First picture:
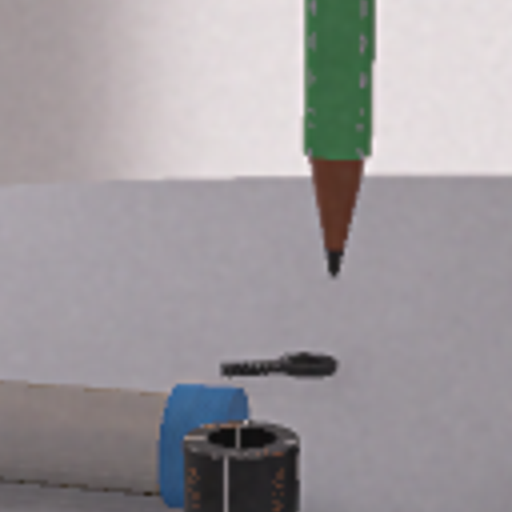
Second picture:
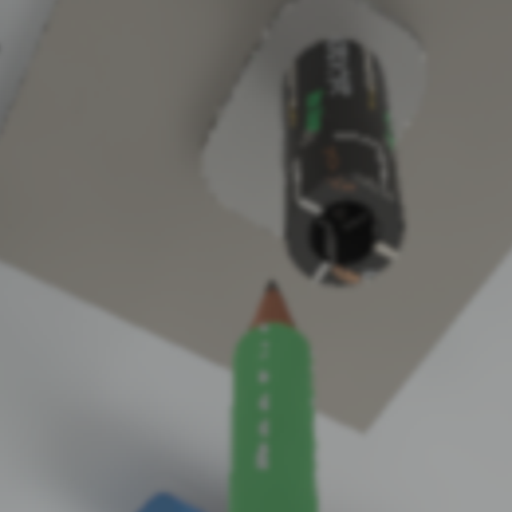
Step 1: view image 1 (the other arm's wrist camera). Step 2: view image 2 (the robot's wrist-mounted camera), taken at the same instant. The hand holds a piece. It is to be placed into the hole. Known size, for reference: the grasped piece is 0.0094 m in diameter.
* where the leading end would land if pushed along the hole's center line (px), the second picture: (271, 186)
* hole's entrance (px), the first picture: (242, 437)
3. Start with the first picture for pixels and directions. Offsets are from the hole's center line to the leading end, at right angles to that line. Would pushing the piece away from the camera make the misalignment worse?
No
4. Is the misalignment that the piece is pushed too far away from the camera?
No
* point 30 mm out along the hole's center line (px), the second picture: (354, 358)
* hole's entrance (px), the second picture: (344, 234)
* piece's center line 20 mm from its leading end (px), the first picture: (337, 133)
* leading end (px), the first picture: (333, 278)
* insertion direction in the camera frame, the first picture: [0.01, 0.94, 0.35]
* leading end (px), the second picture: (272, 282)
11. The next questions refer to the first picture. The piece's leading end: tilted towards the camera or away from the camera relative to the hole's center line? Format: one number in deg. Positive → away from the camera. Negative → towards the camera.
1
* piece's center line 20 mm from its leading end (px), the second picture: (272, 373)
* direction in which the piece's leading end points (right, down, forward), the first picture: [0.00, 0.93, 0.37]
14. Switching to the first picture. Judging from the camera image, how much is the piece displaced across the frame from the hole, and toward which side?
12.6 mm toward the right
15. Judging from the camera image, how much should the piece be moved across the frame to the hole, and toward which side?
12.6 mm toward the left
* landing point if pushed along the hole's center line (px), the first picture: (329, 444)
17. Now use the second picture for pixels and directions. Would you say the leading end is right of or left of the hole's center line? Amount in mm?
9.9 mm left
